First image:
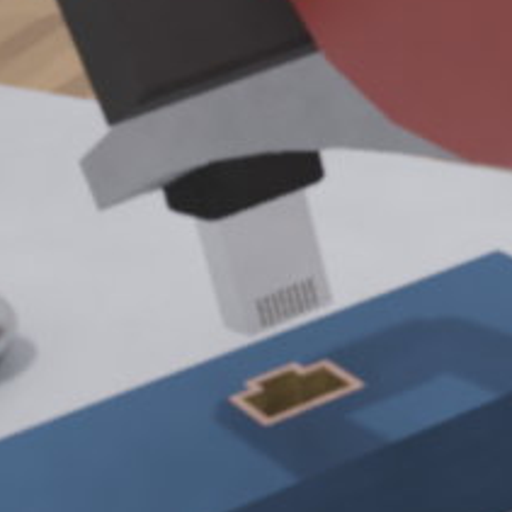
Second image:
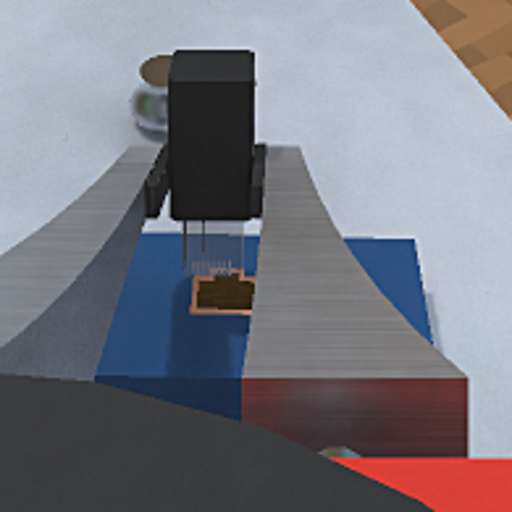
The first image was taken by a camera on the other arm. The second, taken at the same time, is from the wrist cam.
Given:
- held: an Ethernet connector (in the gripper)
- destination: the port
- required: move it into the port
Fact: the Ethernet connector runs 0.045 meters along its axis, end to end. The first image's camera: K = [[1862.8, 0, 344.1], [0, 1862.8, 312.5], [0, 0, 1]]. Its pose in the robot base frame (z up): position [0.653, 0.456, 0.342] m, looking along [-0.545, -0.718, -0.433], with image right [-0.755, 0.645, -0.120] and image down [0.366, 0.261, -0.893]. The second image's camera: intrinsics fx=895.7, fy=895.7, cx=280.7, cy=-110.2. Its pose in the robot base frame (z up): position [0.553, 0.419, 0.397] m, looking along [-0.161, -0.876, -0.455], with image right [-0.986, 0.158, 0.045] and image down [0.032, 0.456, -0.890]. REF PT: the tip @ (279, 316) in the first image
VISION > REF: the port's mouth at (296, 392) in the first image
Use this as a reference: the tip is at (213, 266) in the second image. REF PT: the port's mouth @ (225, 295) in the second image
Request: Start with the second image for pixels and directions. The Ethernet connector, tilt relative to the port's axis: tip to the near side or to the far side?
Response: Near side
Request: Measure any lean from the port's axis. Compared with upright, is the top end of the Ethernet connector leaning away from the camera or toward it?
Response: away
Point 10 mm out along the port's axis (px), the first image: (285, 319)
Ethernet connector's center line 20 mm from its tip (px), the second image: (213, 180)
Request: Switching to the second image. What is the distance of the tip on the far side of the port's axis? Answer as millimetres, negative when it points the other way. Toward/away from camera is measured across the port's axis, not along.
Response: -3.2
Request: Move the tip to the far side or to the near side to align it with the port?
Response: Far side
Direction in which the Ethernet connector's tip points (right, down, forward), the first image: [0.24, 0.93, 0.30]
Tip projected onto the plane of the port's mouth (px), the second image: (213, 308)
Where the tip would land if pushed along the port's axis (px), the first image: (293, 408)
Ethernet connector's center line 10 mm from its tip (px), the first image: (258, 237)
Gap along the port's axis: 12.5 mm
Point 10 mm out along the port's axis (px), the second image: (226, 261)
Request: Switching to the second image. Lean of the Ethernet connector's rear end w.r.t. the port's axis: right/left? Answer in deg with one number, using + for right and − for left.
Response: -1
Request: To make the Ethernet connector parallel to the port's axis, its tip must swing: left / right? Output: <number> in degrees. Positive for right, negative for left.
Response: -1
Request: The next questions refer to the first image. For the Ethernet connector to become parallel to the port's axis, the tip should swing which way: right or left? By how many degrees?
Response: 6° left
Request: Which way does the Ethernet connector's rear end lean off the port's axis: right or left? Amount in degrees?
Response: 6° left
